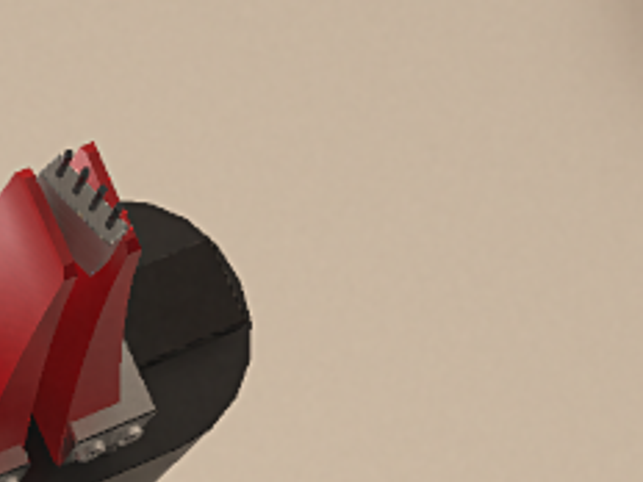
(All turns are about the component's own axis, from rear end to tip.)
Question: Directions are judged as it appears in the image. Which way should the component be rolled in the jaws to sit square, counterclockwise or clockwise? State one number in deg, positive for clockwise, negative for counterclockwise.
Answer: 21

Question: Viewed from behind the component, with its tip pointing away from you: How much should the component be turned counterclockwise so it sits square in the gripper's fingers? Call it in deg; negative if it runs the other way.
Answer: 21

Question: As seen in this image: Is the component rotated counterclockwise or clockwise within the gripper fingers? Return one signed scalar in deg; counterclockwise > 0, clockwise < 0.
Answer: 21

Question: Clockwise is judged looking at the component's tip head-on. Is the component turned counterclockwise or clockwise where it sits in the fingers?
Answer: Counterclockwise
